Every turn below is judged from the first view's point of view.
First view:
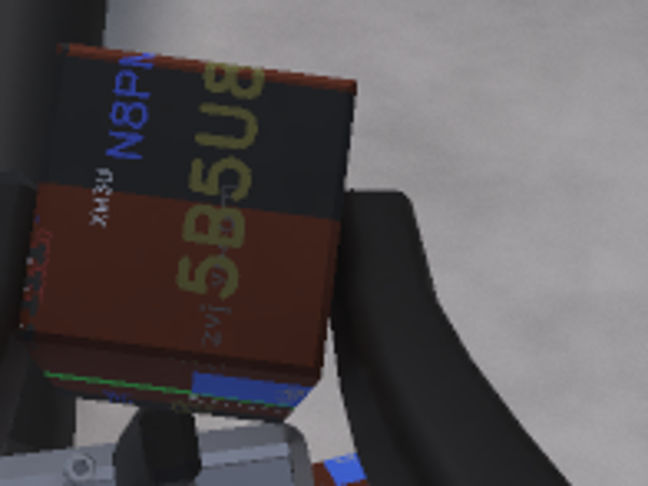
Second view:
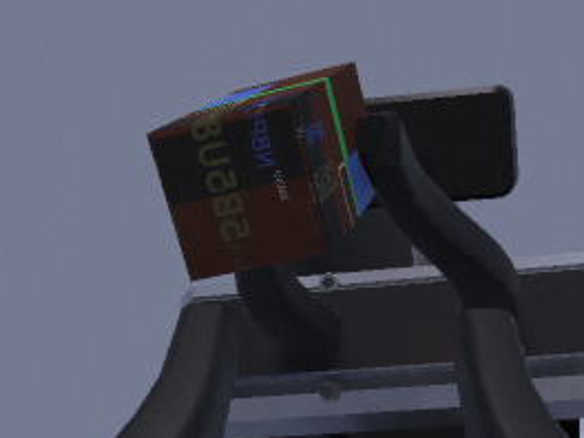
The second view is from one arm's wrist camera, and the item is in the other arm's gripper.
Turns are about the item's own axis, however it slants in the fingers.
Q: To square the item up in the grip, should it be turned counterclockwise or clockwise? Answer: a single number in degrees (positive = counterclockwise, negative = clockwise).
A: 6
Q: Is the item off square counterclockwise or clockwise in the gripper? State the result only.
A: Clockwise
